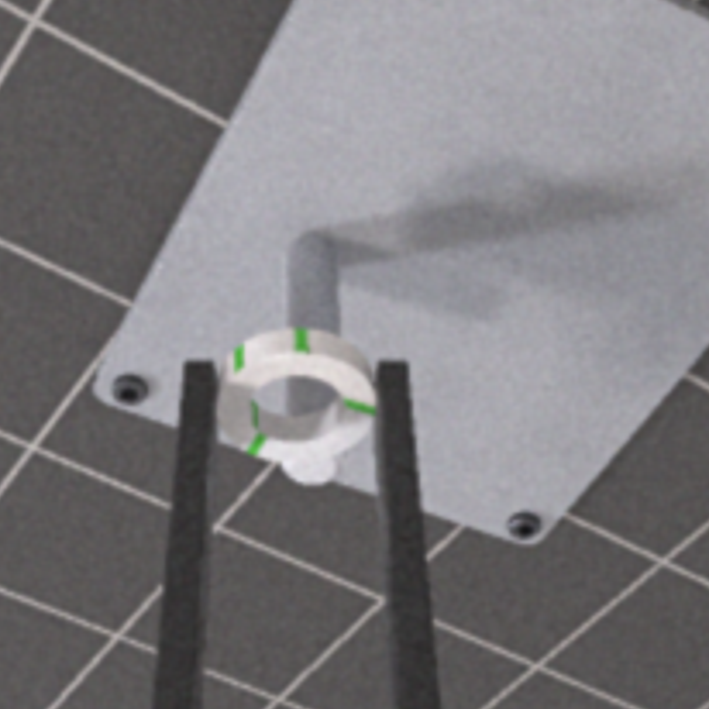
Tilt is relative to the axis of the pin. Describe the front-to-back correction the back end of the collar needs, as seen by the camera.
Leaning toward the camera
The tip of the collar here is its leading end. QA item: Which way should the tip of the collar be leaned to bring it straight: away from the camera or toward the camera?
The tip should be leaned 4° away from the camera.
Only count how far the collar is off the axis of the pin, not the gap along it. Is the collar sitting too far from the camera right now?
No
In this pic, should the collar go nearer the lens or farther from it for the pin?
Farther
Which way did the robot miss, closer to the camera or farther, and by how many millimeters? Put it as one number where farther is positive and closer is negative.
-18.1 mm
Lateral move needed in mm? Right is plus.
2.3 mm
